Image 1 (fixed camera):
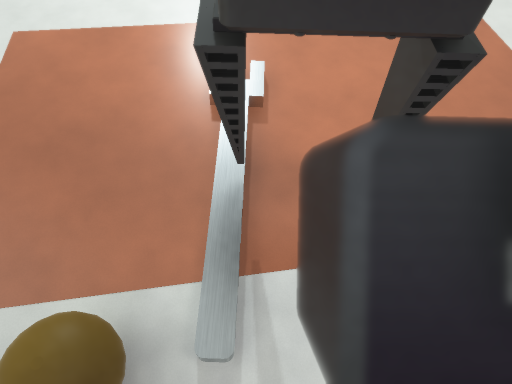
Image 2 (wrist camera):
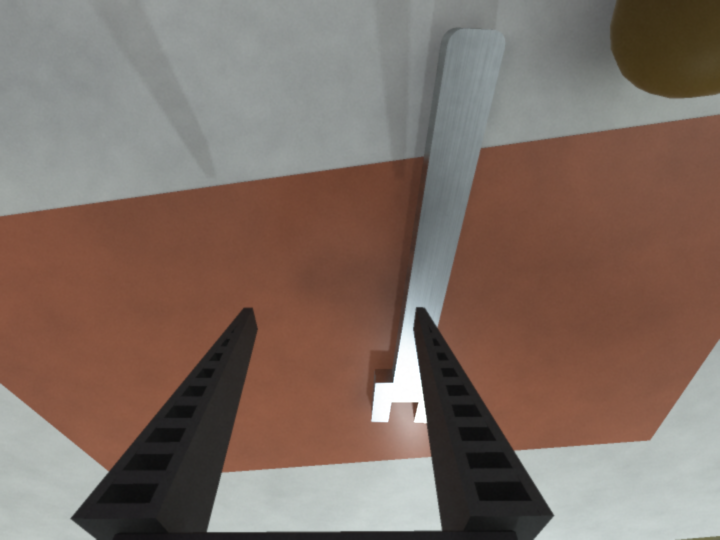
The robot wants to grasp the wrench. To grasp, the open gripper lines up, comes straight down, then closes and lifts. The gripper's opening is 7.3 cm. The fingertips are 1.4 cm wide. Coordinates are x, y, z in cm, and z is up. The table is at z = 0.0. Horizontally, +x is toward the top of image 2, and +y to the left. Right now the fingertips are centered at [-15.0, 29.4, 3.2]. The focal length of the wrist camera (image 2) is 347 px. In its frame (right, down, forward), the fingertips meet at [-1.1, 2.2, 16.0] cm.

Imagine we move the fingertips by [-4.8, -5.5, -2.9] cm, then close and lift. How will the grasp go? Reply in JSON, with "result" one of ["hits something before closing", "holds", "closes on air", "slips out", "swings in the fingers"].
{"result": "holds"}
